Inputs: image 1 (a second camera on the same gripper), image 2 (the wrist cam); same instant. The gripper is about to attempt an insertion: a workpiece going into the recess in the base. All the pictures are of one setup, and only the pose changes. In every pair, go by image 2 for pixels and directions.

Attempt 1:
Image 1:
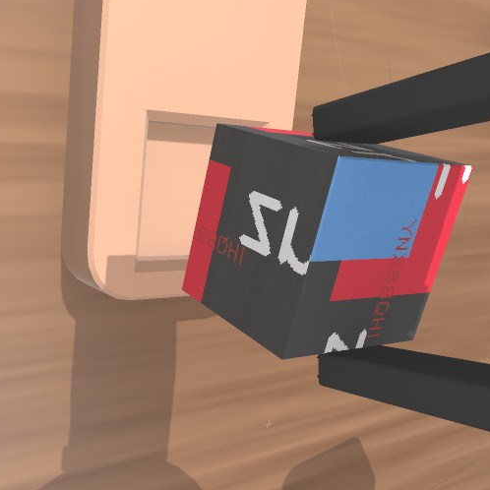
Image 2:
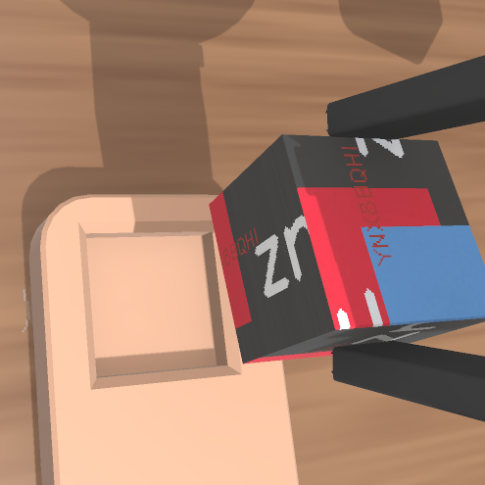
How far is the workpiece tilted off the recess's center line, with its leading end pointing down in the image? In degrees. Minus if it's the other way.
10
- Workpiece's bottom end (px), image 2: [295, 277]
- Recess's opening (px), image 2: [161, 299]
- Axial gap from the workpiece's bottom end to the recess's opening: 30 mm

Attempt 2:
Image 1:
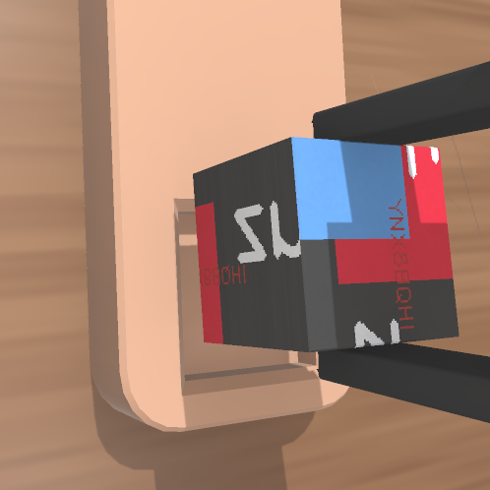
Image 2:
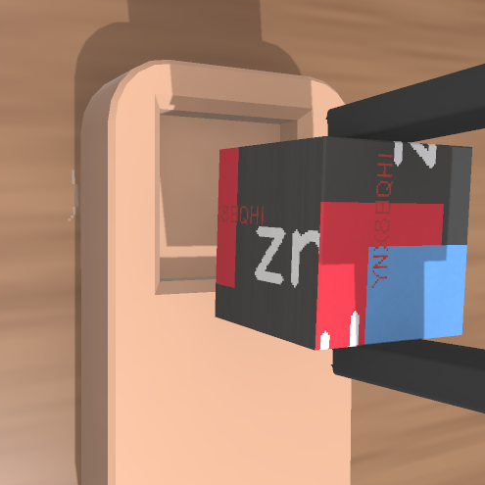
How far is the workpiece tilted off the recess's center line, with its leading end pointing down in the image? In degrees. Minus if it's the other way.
-2
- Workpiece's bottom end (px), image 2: [283, 233]
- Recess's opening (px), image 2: [238, 196]
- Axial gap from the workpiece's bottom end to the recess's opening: 7 mm

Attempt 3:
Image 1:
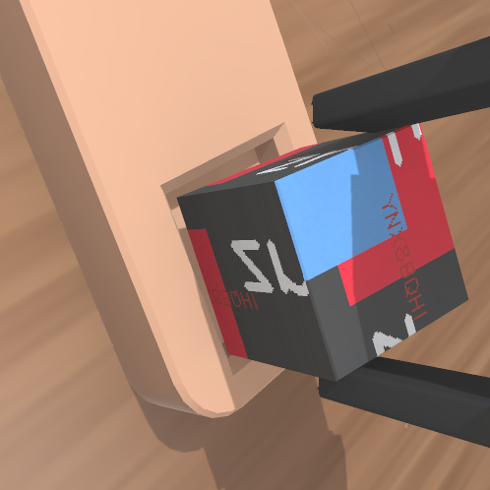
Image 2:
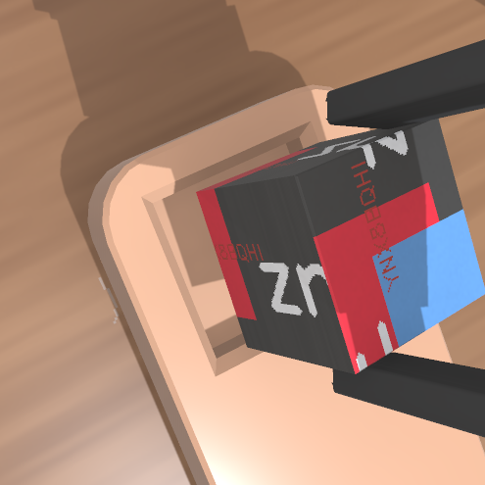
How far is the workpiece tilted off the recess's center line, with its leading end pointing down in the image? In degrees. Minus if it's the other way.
5
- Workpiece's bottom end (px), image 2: [283, 241]
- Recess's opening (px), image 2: [263, 247]
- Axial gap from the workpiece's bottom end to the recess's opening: 3 mm

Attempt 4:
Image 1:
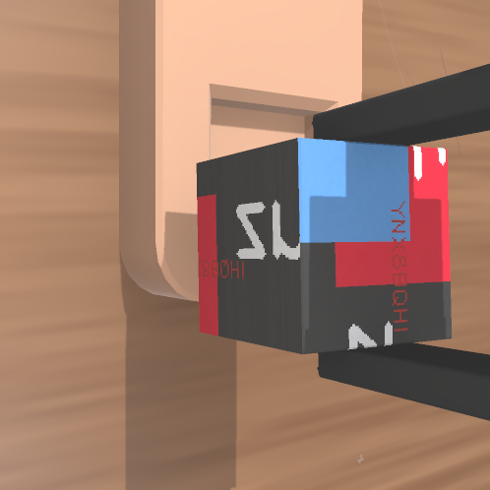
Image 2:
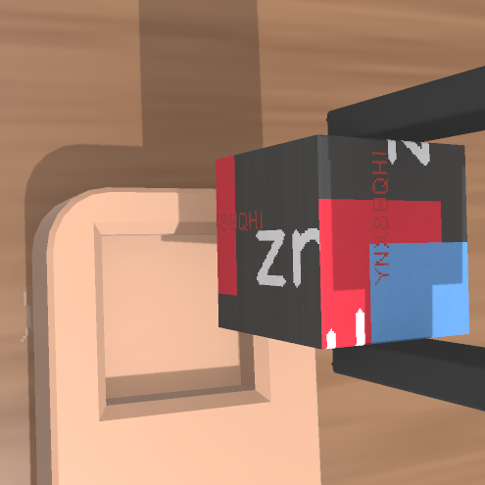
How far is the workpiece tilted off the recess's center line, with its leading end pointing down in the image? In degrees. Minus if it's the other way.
-2
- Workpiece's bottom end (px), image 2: [283, 242]
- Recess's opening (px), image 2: [186, 315]
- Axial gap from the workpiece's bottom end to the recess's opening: 10 mm
